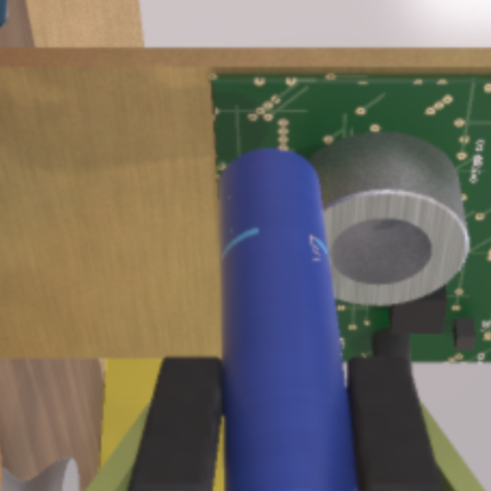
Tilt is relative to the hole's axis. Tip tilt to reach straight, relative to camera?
6° toward the camera.
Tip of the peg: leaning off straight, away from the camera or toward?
Away
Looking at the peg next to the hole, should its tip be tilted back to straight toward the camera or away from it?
Its tip should be tilted back toward the camera.
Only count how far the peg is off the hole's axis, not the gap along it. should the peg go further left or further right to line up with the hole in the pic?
further right
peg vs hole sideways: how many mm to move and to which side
16.5 mm, right
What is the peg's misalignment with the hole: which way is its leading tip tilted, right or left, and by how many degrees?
Left, 4 degrees
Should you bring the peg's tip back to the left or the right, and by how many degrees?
The right, 4°
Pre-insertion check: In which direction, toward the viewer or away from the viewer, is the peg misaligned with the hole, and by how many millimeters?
Toward the viewer, 18.0 mm
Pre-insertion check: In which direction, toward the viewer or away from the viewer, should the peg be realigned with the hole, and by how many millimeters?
Away from the viewer, 18.0 mm
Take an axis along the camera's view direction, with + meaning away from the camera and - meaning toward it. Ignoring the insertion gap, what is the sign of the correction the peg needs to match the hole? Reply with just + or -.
+
